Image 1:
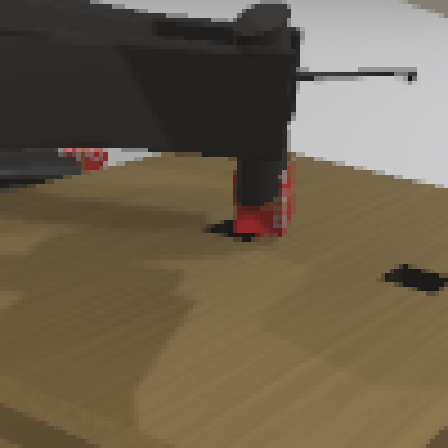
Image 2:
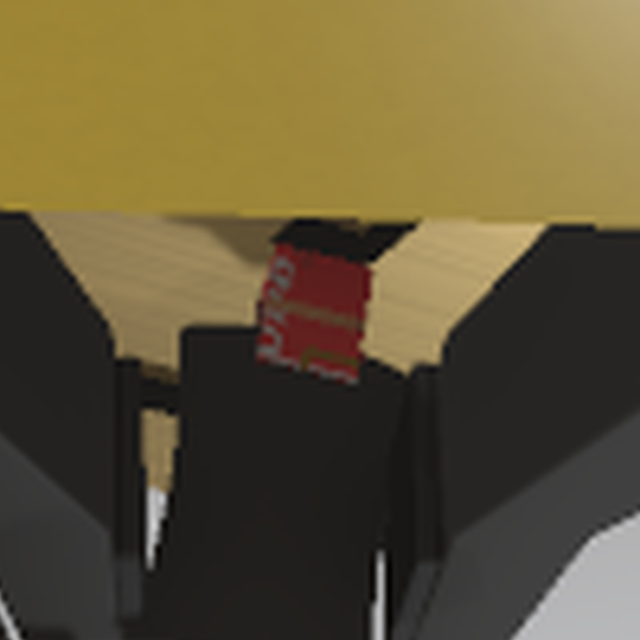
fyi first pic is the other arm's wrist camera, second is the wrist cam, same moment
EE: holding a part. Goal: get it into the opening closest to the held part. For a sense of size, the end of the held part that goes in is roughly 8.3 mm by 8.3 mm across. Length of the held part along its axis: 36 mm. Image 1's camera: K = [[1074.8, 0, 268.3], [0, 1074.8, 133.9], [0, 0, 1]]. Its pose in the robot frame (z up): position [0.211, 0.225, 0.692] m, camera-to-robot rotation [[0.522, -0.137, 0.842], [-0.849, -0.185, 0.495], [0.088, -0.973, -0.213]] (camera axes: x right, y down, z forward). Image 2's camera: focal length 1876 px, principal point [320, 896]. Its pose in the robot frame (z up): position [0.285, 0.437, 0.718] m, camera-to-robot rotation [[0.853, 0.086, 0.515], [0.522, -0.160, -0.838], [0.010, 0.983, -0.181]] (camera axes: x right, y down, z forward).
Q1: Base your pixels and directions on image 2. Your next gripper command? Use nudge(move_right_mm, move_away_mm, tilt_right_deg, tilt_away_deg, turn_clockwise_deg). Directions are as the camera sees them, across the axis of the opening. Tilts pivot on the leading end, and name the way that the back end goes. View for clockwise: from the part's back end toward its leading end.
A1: nudge(2.6, -4.2, 9, 6, 19)
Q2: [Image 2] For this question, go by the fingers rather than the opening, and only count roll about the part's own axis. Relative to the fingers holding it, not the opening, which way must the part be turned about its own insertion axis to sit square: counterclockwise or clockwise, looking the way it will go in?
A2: Counterclockwise
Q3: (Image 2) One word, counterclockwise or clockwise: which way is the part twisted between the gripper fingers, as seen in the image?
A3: clockwise
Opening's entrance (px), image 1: [239, 229]
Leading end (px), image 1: [264, 224]
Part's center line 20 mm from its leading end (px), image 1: [263, 113]
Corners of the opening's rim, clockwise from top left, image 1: [201, 229], [231, 218], [276, 230], [247, 242]
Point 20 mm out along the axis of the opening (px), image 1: [248, 116]
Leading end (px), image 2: [315, 282]
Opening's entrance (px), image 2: [345, 231]
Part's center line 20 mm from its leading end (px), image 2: [279, 494]
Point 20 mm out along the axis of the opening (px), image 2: [349, 461]
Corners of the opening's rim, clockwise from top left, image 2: [267, 242], [327, 188], [425, 220], [363, 271]
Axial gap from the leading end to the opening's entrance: 2 mm
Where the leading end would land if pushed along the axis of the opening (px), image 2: [315, 258]
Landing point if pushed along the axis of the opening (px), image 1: [263, 236]
